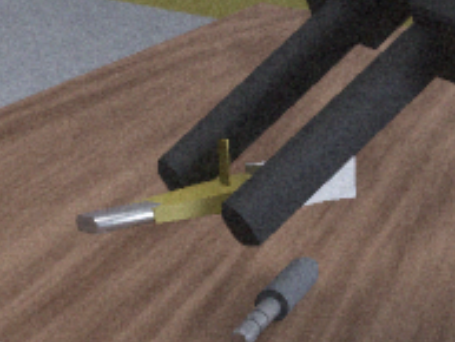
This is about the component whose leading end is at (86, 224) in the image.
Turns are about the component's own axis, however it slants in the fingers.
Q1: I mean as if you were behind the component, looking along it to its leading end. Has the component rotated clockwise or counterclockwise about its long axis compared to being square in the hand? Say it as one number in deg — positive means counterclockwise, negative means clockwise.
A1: -19

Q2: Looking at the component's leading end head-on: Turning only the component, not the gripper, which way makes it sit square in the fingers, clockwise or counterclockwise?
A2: clockwise
